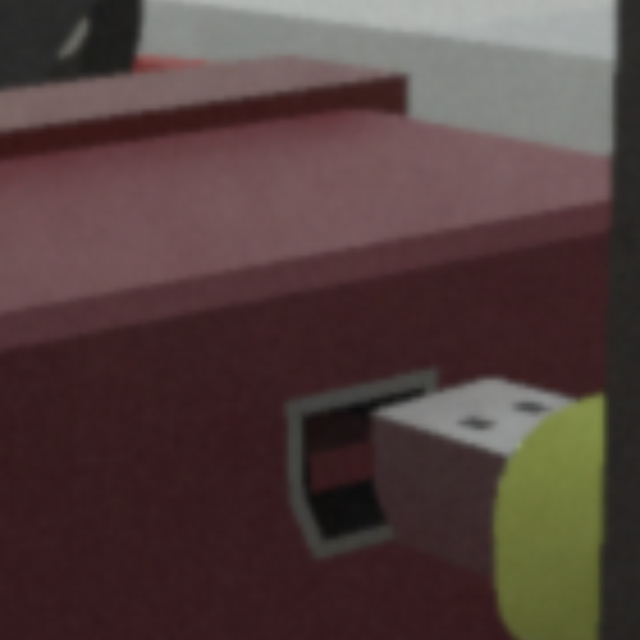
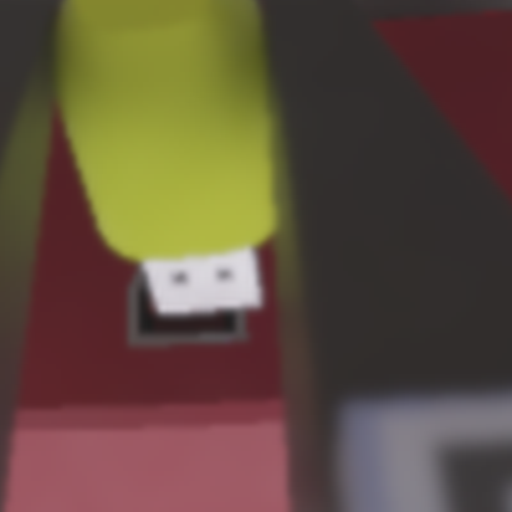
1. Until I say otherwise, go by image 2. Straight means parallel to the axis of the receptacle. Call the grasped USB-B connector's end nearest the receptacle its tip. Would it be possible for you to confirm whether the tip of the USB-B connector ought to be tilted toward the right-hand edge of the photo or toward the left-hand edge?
It ought to be tilted toward the left-hand edge.
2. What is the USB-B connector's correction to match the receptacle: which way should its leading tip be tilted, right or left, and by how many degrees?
Left, 3.2 degrees
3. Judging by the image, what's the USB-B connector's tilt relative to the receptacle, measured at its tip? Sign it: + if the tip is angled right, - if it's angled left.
3.2°
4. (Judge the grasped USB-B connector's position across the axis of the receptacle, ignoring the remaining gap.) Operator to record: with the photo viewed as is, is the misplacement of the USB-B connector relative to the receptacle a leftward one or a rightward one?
Rightward
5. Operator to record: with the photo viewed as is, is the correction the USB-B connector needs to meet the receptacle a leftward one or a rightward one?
Leftward
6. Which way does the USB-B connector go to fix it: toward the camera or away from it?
Away from the camera, 3.4 mm.
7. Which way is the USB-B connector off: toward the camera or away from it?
Toward the camera, 3.4 mm.
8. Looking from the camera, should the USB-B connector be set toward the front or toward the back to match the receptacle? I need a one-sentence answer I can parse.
It should be set toward the back.
